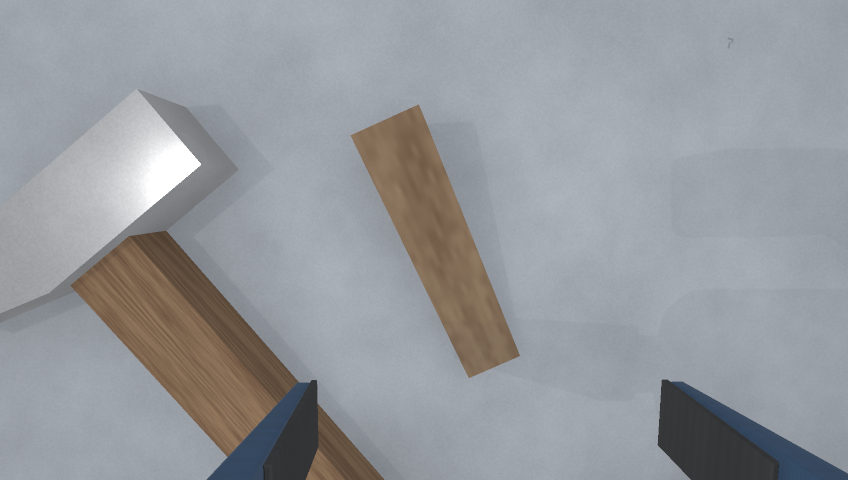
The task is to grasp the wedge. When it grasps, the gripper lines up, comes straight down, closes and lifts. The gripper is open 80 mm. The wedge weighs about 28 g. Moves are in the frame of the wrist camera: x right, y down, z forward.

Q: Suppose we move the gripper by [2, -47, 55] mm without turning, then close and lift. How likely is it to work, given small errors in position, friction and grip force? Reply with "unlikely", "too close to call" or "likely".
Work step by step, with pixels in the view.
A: Open fingertips: [359, 222] and [582, 222]
Their height above the table: 17 mm
Way in: clear.
The fingers overlap it by 14 mm from their tips.
Width at the pads: 27 mm
Once gripped, the pads press on it head-on.
Weight: about 28 g
Center of mass: [430, 222], 2 mm horizontally from the middle of where it's gripped
The pads can hold that.
Answer: likely
